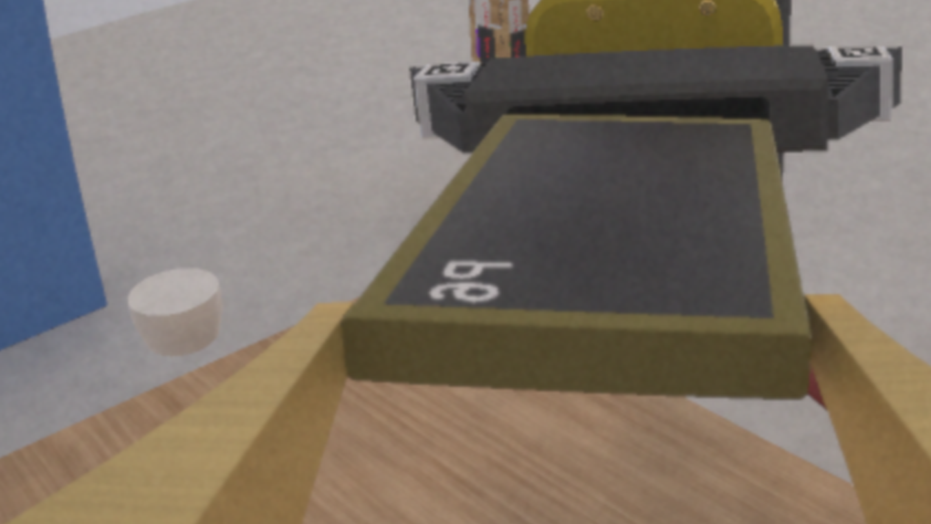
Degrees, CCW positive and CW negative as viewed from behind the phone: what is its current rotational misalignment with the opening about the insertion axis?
-3°
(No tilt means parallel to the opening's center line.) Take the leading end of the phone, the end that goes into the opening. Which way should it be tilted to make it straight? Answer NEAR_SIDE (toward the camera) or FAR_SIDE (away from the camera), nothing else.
NEAR_SIDE
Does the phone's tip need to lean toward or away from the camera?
It needs to lean toward the camera.
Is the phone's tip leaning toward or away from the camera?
It's leaning away from the camera.
